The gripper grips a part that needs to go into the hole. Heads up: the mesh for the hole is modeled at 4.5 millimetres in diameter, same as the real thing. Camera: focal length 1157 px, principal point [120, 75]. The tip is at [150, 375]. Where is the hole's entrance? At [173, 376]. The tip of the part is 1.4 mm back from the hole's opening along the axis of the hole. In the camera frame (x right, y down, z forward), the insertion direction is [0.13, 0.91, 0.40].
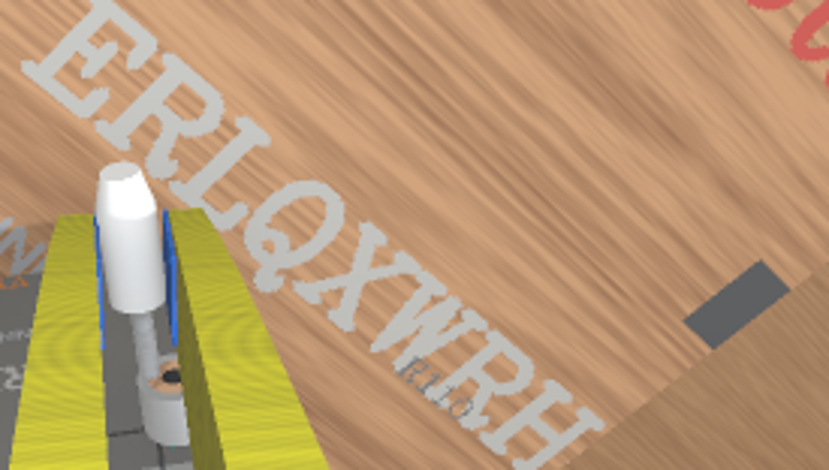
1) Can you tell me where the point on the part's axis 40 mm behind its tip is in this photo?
[122, 192]

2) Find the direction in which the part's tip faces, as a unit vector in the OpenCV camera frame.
[0.13, 0.91, 0.40]

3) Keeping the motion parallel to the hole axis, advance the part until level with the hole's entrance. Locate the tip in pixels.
[151, 381]

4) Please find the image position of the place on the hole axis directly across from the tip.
[172, 370]

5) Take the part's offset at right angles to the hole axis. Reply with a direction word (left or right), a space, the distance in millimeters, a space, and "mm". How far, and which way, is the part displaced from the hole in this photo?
left 4.3 mm

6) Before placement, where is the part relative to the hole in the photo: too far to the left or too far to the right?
It's too far to the left.

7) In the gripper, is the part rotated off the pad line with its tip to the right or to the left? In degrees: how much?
Right, 6°

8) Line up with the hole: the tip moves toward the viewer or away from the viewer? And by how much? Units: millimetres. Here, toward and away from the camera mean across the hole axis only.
Away, 0.3 mm
